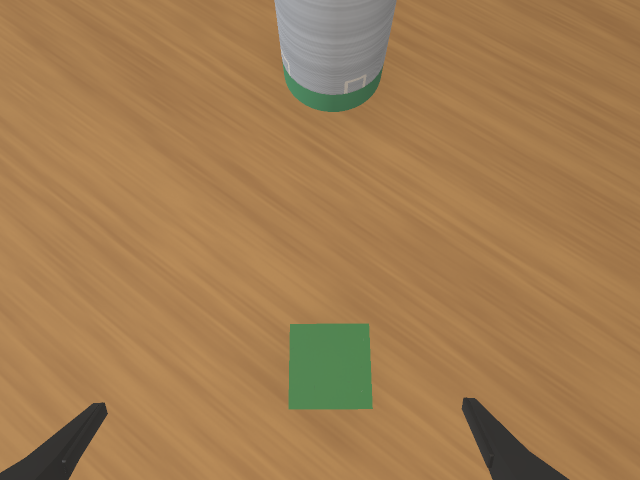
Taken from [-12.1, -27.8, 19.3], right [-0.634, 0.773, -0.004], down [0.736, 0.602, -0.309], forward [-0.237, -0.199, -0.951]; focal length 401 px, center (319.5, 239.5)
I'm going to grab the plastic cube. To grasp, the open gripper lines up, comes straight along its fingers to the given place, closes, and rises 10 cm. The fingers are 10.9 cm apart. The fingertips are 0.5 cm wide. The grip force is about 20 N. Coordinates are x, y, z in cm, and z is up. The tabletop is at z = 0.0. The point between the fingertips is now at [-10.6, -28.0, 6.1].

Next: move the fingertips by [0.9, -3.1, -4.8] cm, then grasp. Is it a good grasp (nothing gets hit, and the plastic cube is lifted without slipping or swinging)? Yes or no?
No
